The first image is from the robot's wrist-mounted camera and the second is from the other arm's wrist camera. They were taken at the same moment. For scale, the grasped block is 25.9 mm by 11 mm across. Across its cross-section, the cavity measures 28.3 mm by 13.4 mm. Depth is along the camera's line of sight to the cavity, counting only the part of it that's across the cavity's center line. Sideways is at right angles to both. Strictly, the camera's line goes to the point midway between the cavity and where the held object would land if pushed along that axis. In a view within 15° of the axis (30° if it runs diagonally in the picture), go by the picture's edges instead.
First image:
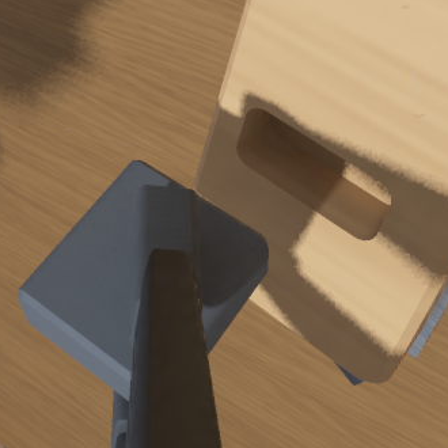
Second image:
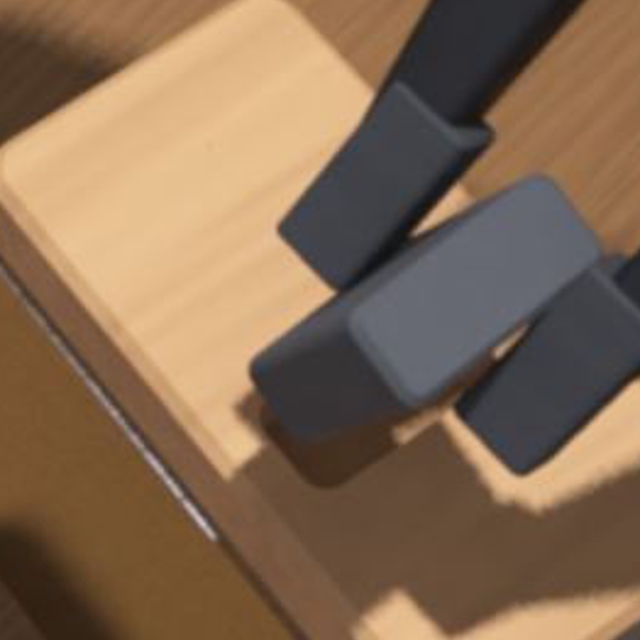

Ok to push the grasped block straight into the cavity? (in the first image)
No. Swing the grasped block's back end 7.6° up in the image and 17.1° toward the camera, pivoting on its leading end. Roll it 3.7° clockwise, as seen from its back end. Shift the grasped block 7.5 mm down in the image and 1.5 mm toward the camera. Then push it straight in.
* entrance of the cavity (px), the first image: (309, 173)
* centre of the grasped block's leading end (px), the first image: (201, 211)
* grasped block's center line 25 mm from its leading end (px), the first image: (99, 338)
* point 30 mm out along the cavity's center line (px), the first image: (210, 273)
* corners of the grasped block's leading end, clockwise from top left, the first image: (138, 158), (267, 237), (266, 266), (143, 188)
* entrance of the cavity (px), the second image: (378, 390)
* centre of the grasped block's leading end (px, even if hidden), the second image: (357, 340)
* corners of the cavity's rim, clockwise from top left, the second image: (247, 411), (434, 285), (510, 369), (320, 499)
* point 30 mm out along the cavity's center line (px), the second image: (435, 276)
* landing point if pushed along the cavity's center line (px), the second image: (322, 418)
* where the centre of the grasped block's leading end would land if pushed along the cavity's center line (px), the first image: (273, 145)
